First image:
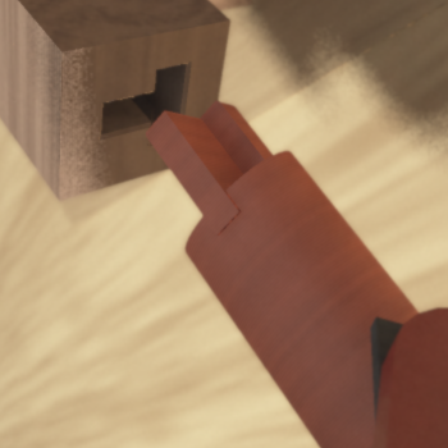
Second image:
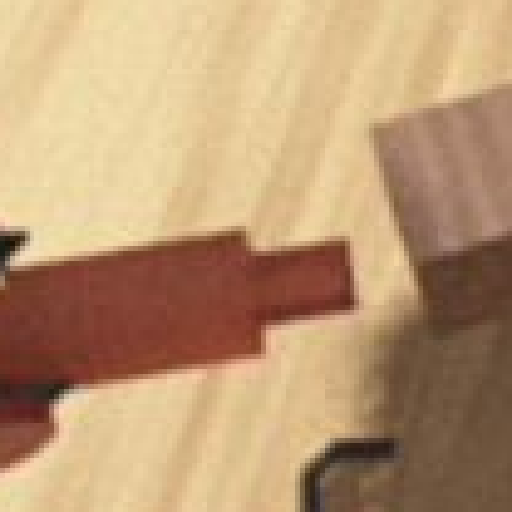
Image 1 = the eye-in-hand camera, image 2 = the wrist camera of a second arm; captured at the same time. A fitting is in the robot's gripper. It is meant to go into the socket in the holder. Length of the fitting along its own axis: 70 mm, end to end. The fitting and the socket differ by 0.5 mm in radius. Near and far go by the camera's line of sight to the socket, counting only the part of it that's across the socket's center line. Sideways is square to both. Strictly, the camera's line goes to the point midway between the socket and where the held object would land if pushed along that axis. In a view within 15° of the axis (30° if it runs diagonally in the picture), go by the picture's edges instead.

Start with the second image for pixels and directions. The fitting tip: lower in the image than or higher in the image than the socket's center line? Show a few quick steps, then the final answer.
Leading end at (349, 275), socket at (401, 235)
Gap along the axis ≈ 7.8 mm
Pushed straight in, it lands at (408, 255)
Its miss has a component of 21.0 px toward the bottom of the picture
Scale that way ≈ 7.7 px/mm
Offset = 21.0 / 7.7 = 2.7 mm
Answer: Lower
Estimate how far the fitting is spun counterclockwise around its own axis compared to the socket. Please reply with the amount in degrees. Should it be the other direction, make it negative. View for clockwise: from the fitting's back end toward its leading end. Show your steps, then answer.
Across its leading end, its midline runs from (343, 239) to (355, 311)
Matched to the socket, that would run from (347, 243) to (351, 307)
So it's rolled about 31° clockwise
Answer: -31
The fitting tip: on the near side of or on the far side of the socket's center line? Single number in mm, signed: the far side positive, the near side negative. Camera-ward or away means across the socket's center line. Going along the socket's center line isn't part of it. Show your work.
The second image: leading end at (349, 275), socket at (401, 235)
The first image: leading end at (181, 127), socket at (144, 111)
Let g be the gap along the axis, d the offset away from the second image's camera, and s the offset downward in the second image
s ≈ 2.7 mm
In the second image it looks 7.7 mm out along the axis: 1.0 g + 0.03 d = 7.7
In the first image it looks 4.0 mm out along the axis: 0.73 g + 0.63 d - 0.28 s = 4.0
Solving: g = 7.7 mm, d = -1.4 mm
Answer: -1.4
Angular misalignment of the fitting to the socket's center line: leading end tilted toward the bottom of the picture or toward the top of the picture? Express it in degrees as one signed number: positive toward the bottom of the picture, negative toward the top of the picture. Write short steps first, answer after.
Leading end at (349, 275)
30 mm back along its center line: (108, 317)
If it were straight, that would be at (109, 355)
The difference has a component of 36.8 px toward the top of the picture
At about 8.04 px/mm, that's 36.8 / 8.04 = 4.6 mm
Its back end leans asin(4.6 / 30) = 9° that way, so its leading end points toward the bottom of the picture
Answer: 9
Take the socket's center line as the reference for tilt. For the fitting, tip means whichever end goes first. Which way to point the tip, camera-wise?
Away from the camera.
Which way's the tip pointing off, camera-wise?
Toward the camera.
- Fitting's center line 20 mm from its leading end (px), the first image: (279, 259)
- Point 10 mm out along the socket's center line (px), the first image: (187, 159)
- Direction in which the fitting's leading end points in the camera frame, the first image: [-0.59, -0.72, 0.37]
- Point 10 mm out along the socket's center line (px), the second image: (325, 260)
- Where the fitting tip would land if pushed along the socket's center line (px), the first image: (148, 90)
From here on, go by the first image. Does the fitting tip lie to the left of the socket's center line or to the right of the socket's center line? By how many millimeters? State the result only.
1.9 mm right
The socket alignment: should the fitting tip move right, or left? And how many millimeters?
1.9 mm left
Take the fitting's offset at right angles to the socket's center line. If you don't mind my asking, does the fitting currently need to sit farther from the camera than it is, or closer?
farther
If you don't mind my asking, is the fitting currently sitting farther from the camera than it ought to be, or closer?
closer
